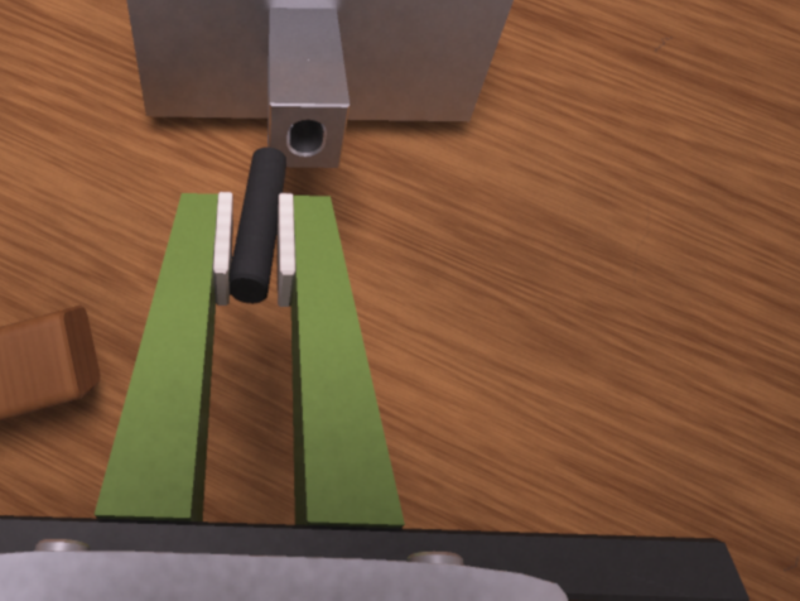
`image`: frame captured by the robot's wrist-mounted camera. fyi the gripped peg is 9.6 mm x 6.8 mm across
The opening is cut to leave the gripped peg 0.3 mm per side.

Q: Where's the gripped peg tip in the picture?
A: [269, 161]
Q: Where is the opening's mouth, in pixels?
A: [306, 138]
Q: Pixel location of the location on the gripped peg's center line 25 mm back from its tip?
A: [250, 271]
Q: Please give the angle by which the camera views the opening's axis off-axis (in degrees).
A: 45 degrees
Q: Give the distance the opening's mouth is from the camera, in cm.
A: 13.0 cm
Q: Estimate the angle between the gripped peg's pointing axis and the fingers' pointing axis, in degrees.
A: 7 degrees
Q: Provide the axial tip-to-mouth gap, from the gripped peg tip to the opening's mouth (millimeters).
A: 12.1 mm
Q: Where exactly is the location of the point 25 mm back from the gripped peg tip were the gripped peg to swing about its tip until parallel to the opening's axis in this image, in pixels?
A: [269, 270]
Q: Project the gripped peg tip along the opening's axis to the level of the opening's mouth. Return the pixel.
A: [269, 120]
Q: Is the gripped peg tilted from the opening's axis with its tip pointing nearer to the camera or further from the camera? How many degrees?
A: Nearer, 1 degree
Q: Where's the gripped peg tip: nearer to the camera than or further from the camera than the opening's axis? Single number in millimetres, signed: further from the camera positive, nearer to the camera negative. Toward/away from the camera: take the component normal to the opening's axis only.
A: -5.8
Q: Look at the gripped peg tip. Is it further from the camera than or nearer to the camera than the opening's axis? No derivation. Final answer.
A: Nearer
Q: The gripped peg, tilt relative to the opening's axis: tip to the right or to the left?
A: Right
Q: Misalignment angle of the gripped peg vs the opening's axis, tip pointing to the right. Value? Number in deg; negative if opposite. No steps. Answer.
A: 7
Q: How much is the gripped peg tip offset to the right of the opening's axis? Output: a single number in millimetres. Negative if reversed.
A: -7.8
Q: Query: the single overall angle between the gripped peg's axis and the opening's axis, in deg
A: 7 degrees
